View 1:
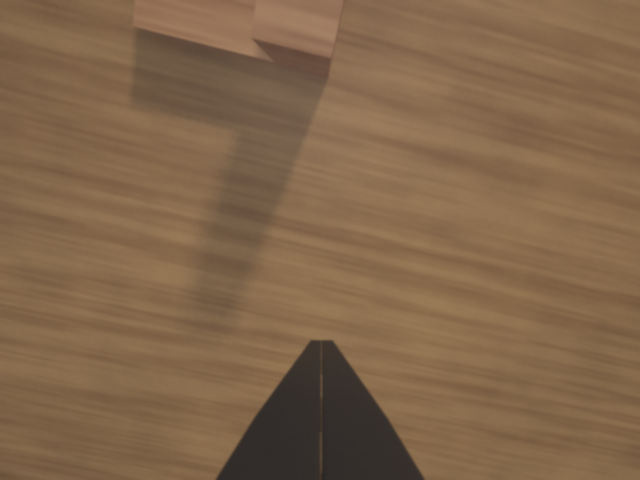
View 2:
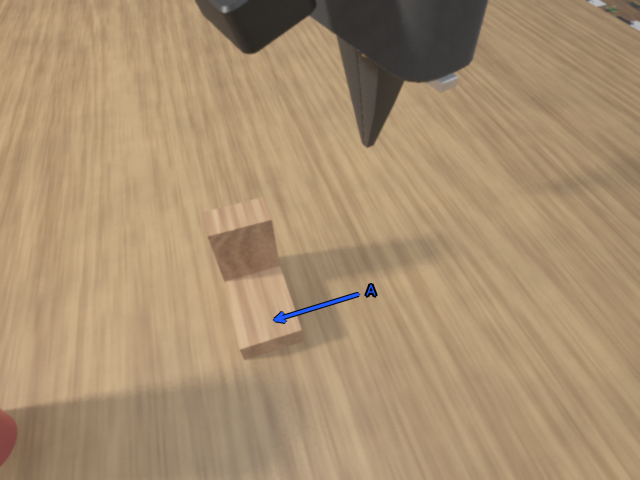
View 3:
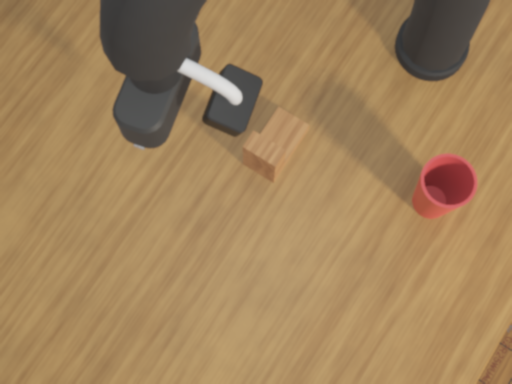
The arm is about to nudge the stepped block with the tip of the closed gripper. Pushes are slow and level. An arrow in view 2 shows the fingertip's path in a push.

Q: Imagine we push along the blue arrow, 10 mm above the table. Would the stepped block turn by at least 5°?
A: Yes
